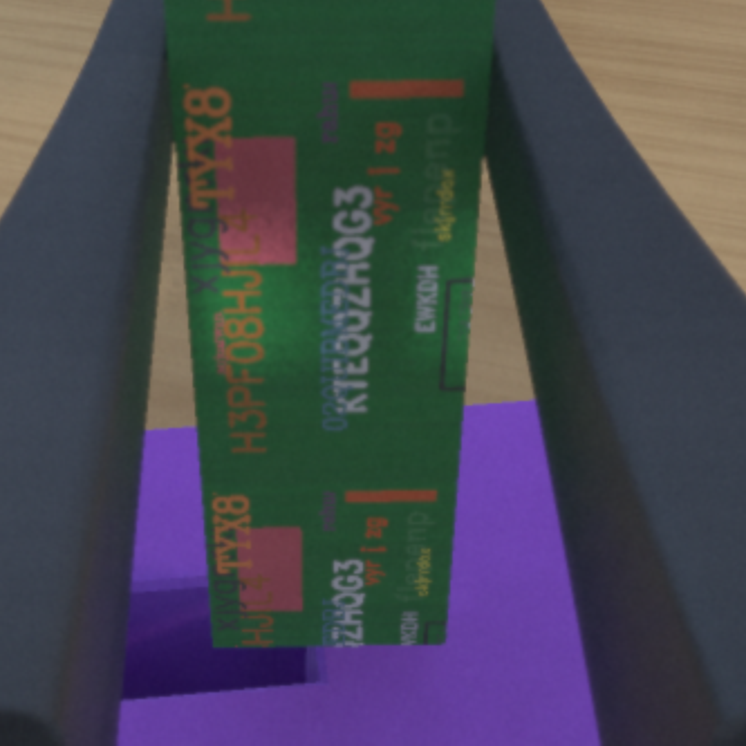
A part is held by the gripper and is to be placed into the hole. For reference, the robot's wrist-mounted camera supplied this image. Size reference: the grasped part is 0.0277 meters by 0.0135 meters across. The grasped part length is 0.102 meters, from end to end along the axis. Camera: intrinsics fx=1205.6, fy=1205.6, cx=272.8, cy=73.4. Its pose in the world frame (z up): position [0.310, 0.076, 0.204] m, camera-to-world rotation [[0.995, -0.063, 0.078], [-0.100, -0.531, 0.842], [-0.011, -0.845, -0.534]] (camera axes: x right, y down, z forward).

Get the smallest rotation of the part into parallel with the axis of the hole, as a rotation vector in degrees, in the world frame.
[2, 0, 0]

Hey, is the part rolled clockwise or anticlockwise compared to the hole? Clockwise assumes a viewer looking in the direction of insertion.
clockwise

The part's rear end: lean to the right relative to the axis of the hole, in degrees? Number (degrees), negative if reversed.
-1

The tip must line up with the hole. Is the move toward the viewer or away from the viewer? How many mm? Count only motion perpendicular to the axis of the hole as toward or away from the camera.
away, 2.2 mm

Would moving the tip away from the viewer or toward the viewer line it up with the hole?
away

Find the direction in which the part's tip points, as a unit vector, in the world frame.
[0.01, -0.04, -1.00]

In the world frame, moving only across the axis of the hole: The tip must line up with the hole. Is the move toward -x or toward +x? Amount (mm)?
-x, 15.8 mm

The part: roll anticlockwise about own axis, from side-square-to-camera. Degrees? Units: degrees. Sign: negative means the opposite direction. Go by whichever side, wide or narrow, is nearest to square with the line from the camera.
2

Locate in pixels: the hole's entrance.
[201, 633]

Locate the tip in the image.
[327, 602]

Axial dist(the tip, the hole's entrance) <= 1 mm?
no

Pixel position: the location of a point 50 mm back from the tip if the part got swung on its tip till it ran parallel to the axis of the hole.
[333, 304]

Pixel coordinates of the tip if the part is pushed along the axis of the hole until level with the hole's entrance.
[326, 644]

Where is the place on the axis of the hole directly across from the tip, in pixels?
[198, 591]
